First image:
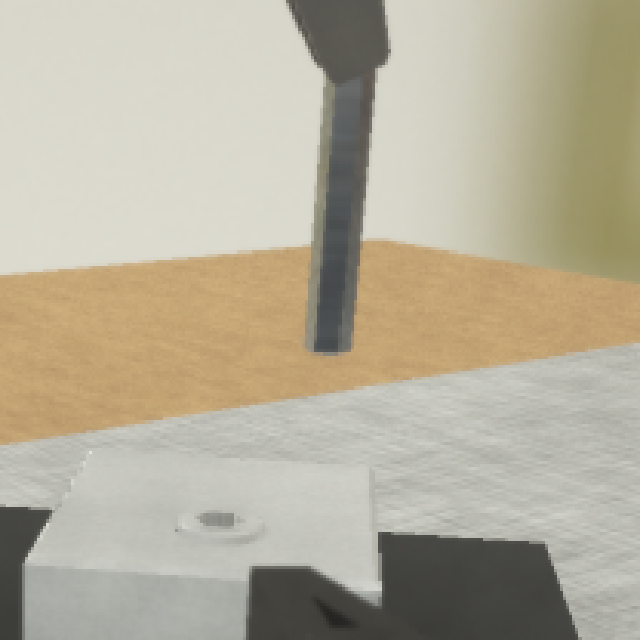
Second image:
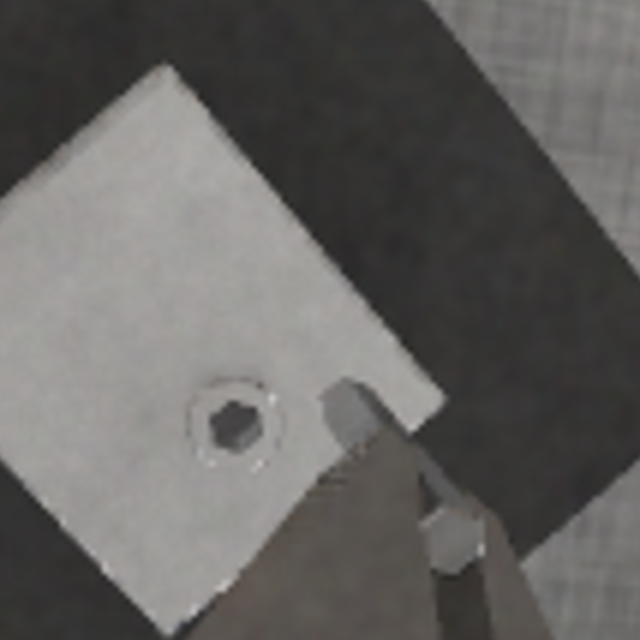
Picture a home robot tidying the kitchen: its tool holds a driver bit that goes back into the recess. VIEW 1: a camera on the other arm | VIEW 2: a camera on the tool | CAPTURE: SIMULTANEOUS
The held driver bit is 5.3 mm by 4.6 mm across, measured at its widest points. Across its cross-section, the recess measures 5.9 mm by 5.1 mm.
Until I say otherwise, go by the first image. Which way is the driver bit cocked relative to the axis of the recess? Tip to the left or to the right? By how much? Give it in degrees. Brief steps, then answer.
Tip at x=326, y=351
20 mm back along its center line: x=343, y=160
If it were straight, that would be at x=343, y=160
The difference has a component of 0.0 px to the right
At about 9.7 px/mm, that's 0.0 / 9.7 = 0.0 mm
Its back end leans asin(0.0 / 20) = 0° that way
So: 0°

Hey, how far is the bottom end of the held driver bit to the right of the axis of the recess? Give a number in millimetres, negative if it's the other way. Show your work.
Tip at x=326, y=351, recess at x=219, y=519
Gap along the axis ≈ 20.1 mm
Pushed straight in, it lands at x=311, y=525
Its miss has a component of 92.2 px to the right
Scale that way ≈ 8.69 px/mm
Offset = 92.2 / 8.69 = 10.6 mm
So: +10.6

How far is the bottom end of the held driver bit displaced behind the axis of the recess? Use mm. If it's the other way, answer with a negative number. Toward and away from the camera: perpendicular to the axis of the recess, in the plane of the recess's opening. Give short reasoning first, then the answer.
The first image: tip at x=326, y=351, recess at x=219, y=519
The second image: tip at x=346, y=403, recess at x=236, y=427
Let g be the gap along the axis, d the offset away from the first image's camera, and s the offset to the right in the first image
s ≈ 10.6 mm
In the first image it looks 18.9 mm out along the axis: 0.95 g + 0.31 d - 0.01 s = 18.9
In the second image it looks 1.8 mm out along the axis: 0.26 g - 0.91 d - 0.33 s = 1.8
Solving: g = 20.0 mm, d = -0.1 mm
So: -0.1

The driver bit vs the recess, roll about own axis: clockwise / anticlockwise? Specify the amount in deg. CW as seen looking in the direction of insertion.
Hard to tell from this view: somewhere between 20° clockwise and 9° anticlockwise. I'd look again from closer, or from another side.
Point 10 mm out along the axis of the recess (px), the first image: x=225, y=435
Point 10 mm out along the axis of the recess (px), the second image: x=246, y=451
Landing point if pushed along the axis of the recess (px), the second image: x=314, y=359

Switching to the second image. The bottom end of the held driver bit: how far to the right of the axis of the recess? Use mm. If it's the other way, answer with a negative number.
+8.2
